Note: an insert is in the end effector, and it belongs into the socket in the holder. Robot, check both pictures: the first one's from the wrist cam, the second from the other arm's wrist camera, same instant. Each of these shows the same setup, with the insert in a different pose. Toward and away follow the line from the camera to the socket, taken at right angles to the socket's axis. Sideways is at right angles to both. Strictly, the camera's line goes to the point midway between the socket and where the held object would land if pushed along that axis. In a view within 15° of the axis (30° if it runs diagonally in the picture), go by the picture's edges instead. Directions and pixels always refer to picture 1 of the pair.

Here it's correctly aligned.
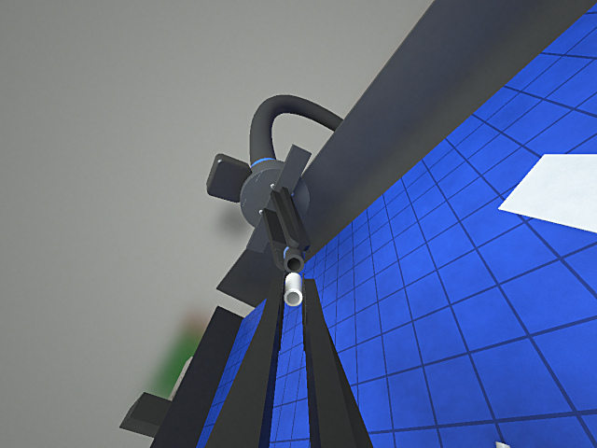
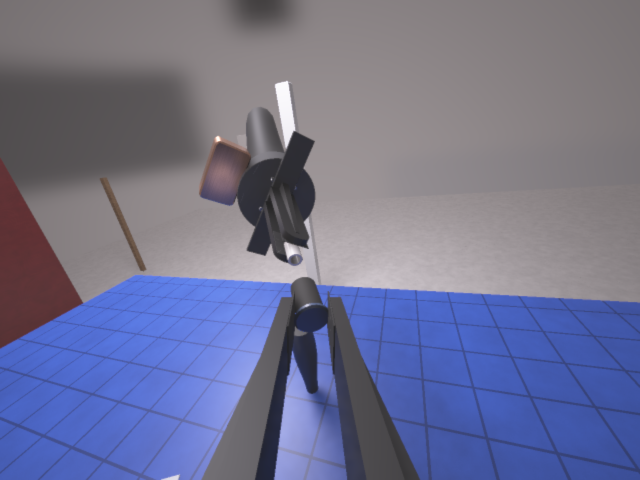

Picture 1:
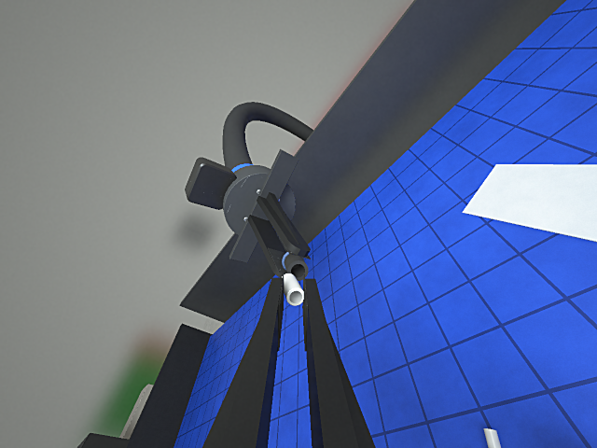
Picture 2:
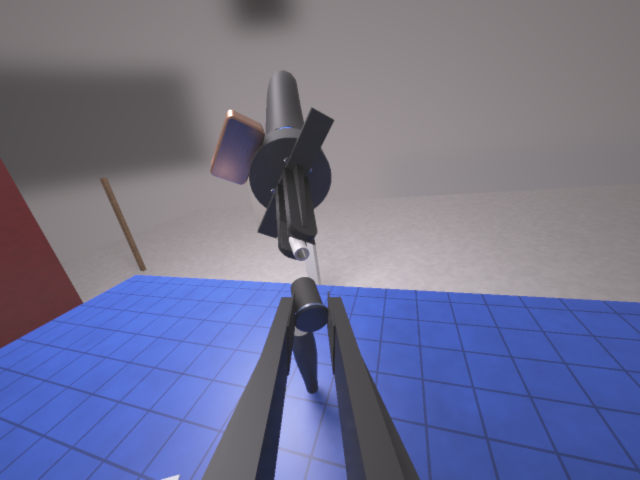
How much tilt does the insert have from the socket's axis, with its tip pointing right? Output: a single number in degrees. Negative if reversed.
-3
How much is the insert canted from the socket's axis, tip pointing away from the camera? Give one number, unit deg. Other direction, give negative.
-1
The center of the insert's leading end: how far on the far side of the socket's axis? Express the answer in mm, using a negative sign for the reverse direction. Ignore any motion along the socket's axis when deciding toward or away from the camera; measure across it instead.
-4.3

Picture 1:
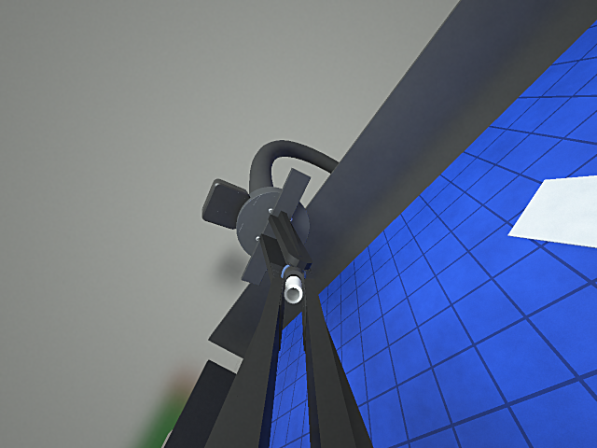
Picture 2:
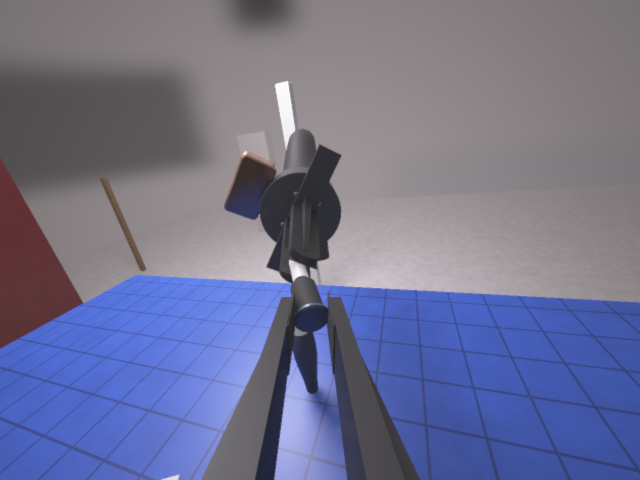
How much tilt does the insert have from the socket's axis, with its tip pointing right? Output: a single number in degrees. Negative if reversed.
0
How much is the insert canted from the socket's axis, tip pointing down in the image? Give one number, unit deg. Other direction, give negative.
-1
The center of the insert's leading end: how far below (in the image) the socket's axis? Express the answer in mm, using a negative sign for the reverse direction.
0.1

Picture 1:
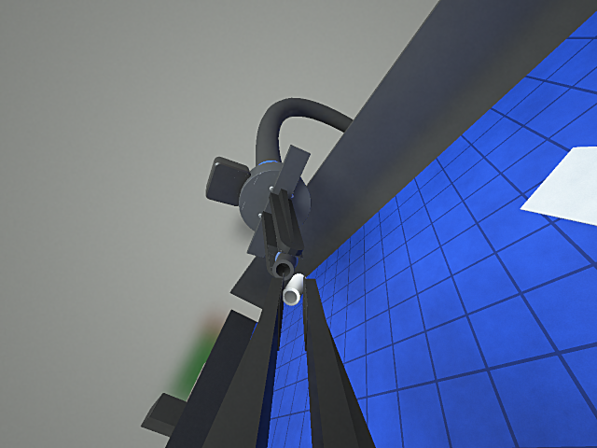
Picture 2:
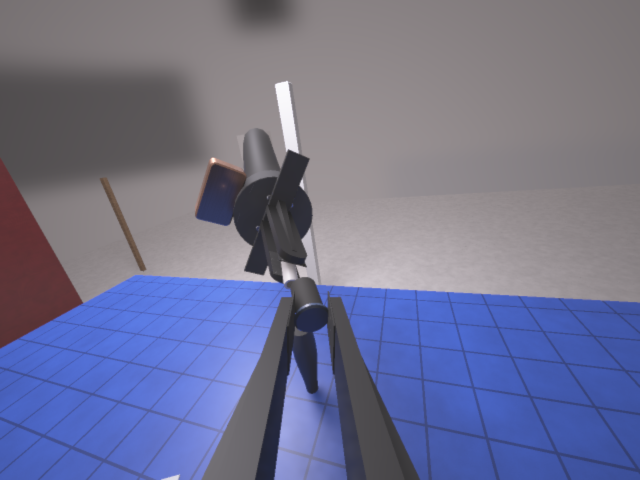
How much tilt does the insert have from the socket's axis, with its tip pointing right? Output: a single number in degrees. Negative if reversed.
9
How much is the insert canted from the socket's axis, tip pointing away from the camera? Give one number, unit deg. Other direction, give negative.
0

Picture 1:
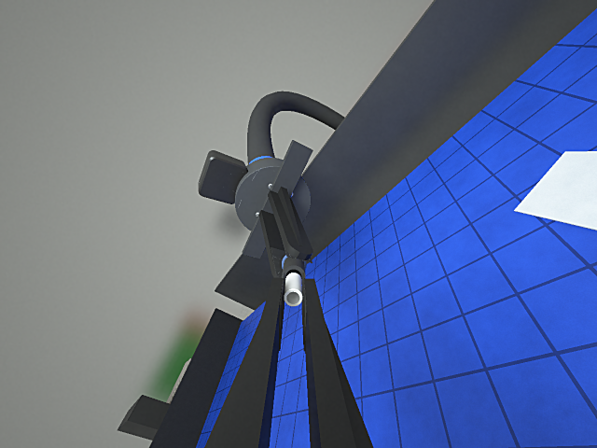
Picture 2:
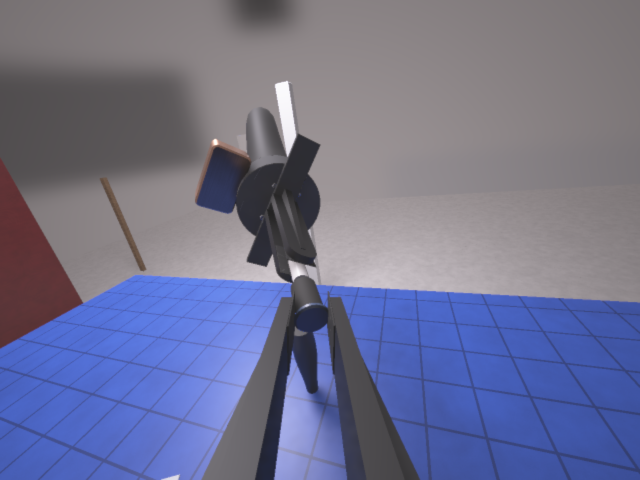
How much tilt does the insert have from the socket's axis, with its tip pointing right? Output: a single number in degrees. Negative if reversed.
0
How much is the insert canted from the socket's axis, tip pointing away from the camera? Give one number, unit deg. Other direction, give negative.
0
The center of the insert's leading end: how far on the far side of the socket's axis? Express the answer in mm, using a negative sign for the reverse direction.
0.1
